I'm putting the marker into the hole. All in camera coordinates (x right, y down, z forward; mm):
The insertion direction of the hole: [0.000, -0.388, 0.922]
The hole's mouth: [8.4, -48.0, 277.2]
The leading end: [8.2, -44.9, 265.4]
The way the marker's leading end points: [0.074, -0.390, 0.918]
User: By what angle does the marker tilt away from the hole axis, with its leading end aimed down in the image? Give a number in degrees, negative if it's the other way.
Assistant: 0

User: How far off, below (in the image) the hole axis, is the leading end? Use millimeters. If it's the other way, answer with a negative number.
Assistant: -2

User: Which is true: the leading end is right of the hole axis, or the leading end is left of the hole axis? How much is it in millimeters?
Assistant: 0 mm

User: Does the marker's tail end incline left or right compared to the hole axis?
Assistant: Left
